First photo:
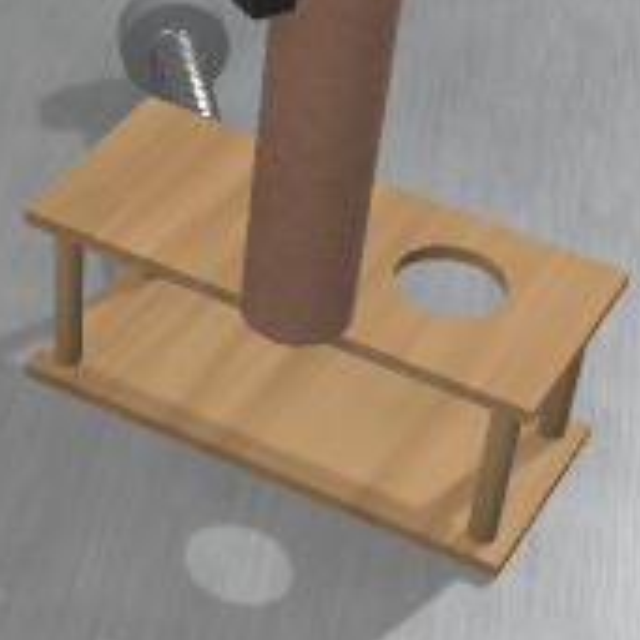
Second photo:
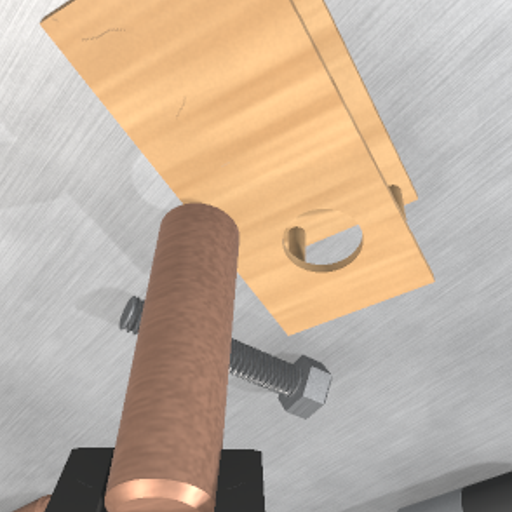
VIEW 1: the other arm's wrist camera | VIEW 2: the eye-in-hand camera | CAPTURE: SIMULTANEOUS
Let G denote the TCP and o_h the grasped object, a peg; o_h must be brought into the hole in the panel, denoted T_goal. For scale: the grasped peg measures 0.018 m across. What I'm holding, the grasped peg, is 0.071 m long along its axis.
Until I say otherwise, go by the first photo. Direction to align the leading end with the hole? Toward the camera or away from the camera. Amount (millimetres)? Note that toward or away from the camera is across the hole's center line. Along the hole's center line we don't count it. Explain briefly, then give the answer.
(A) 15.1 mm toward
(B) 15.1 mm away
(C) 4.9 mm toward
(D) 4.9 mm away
The first photo: leading end at (295, 317), hole at (450, 280)
The second photo: leading end at (200, 229), hole at (322, 242)
Let g be the gap along the axis, d the offset away from the first photo's camera, and s the offset to the right in the first photo
s ≈ -23.6 mm
In the first photo it looks -9.7 mm out along the axis: 0.79 g + 0.61 d + 0.03 s = -9.7
In the second photo it looks -4.1 mm out along the axis: 0.63 g - 0.56 d + 0.54 s = -4.1
Solving: g = 0.3 mm, d = -15.1 mm
Final answer: B
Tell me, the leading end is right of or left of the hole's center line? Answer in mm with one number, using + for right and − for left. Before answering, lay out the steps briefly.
Leading end at (295, 317), hole at (450, 280)
Gap along the axis ≈ 0.3 mm
Pushed straight in, it lands at (294, 319)
Its miss has a component of 147.8 px left
Scale that way ≈ 6.27 px/mm
Offset = 147.8 / 6.27 = 23.6 mm
Final answer: -23.6
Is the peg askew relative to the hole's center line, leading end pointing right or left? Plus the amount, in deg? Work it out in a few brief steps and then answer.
Leading end at (295, 317)
50 mm back along its center line: (330, 45)
If it were straight, that would be at (325, 42)
The difference has a component of 4.6 px right
At about 7.12 px/mm, that's 4.6 / 7.12 = 0.6 mm
Its rear end leans asin(0.6 / 50) = 1° that way, so its leading end points left
Final answer: left, 1°
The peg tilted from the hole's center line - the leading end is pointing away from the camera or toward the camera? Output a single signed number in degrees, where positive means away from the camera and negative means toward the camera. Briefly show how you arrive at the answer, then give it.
If it were straight, the peg would be seen about 51° from end-on
It's seen about 50° from end-on
Its rear end leans 51 - 50 = 1° toward the camera, so its leading end points away from the camera
Final answer: 1
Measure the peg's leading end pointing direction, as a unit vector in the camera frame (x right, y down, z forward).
[-0.06, 0.72, 0.69]
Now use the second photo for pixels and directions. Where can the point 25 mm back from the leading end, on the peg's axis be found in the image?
(189, 308)
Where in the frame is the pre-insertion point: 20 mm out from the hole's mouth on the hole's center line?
(325, 302)
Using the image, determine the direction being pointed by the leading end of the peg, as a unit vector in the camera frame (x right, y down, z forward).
[0.00, -0.76, 0.65]
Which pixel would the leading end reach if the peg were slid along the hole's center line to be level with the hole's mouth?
(200, 229)
